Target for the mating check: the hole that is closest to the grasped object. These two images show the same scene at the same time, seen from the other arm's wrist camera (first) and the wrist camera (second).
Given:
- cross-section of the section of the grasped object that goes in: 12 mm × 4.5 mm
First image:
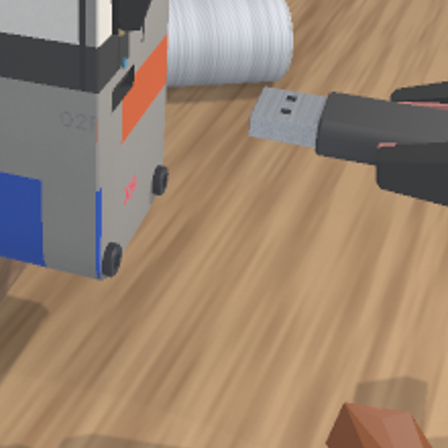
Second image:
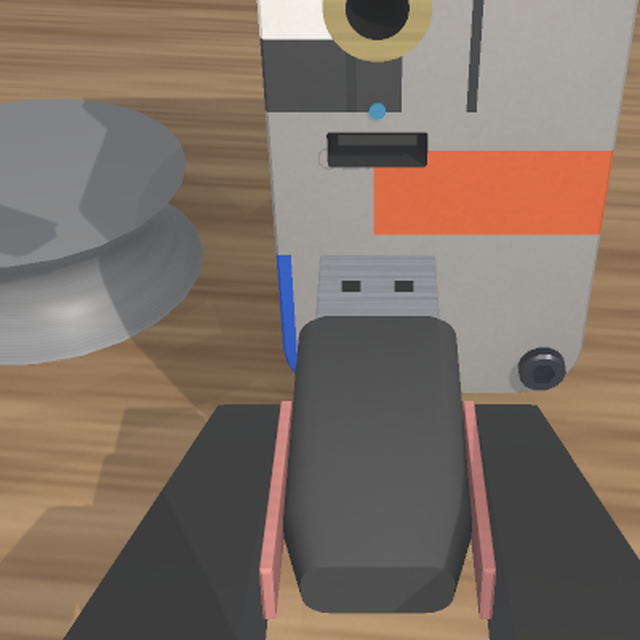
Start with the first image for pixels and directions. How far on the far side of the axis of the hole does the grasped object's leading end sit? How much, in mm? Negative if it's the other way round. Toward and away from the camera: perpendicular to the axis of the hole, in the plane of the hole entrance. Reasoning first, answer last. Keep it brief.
The first image: tip at [256, 110], hole at [123, 87]
The second image: tip at [377, 271], hole at [377, 149]
Let g be the gap along the axis, d the offset away from the first image's camera, and s the offset downward in the first image
s ≈ 0.0 mm
In the first image it looks 24.5 mm out along the axis: 0.96 g + 0.29 d = 24.5
In the second image it looks 0.0 mm across the axis (right is positive): 0.88 d - 0.47 s = 0.0
Solving: g = 25.5 mm, d = 0.0 mm
Answer: 0.0

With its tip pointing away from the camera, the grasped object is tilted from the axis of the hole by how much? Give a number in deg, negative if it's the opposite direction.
0
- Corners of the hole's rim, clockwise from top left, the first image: [134, 63], [133, 85], [112, 112], [112, 89]
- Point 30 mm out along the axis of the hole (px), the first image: [280, 114]
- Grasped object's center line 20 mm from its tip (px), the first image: [368, 130]
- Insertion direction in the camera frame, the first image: [-0.94, -0.16, 0.29]
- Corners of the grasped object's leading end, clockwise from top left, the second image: [319, 253], [435, 253], [433, 289], [321, 289]
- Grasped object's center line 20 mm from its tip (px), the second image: [377, 398]
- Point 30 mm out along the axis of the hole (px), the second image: [377, 296]
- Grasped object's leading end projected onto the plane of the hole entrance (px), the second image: [377, 149]
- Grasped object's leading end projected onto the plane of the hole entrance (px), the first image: [123, 87]
